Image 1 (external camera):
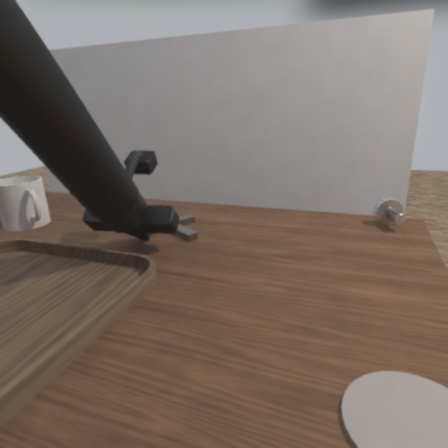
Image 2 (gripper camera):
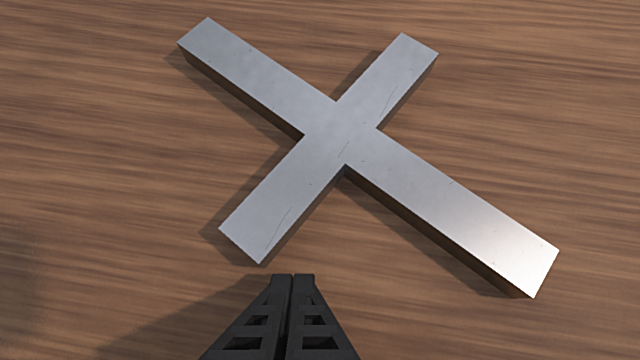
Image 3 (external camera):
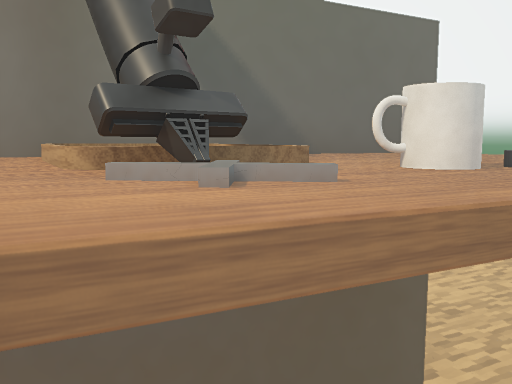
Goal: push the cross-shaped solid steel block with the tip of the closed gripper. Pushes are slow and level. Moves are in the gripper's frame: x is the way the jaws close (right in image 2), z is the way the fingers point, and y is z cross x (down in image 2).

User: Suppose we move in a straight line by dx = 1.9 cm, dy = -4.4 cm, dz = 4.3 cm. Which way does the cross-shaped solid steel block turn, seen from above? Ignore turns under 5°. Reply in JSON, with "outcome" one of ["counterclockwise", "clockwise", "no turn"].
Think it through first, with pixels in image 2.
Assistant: The push goes from (294, 293) to (346, 129).
In image 2, it goes mostly up.
The center of mass is at (339, 139).
The push's line passes through the center of mass.
Pushing up, through the center of mass, slides it with almost no turn.
Answer: {"outcome": "no turn"}

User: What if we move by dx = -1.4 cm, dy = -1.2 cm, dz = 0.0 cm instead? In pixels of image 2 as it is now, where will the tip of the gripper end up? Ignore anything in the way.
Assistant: (247, 262)

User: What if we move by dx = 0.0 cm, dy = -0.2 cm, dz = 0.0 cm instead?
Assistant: (293, 287)

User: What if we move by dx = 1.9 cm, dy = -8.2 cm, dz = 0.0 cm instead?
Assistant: (359, 13)

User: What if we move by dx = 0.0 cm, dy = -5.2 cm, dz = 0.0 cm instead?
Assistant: (286, 141)
